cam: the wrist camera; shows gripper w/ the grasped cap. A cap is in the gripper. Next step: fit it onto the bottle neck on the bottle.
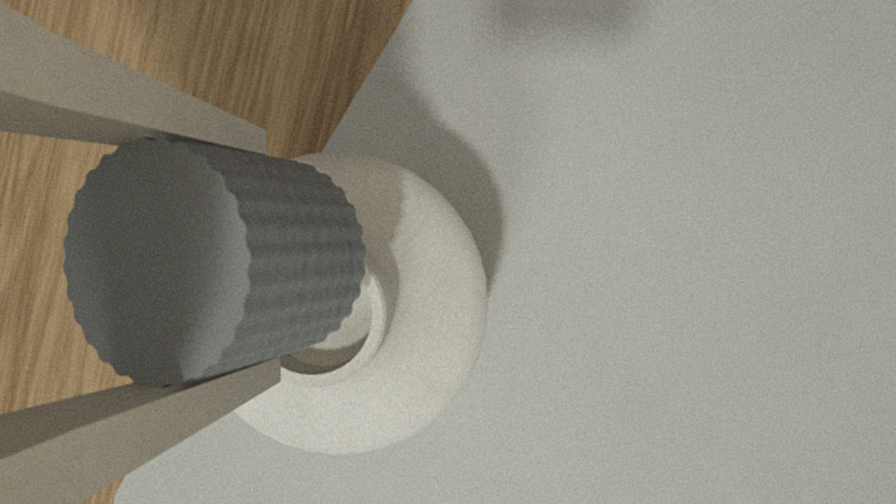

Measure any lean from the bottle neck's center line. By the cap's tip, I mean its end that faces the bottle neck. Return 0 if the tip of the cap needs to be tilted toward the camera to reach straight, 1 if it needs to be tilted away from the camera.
1
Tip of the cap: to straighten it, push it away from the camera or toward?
Away
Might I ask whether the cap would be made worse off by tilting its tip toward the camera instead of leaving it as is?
Yes
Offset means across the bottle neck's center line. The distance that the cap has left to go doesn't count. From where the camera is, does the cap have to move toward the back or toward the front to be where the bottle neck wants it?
front
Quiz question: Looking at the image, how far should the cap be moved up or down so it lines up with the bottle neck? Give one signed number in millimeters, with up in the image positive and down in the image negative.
-11.8 mm
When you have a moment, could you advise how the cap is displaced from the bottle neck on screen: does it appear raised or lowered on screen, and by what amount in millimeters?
Raised, 11.8 mm
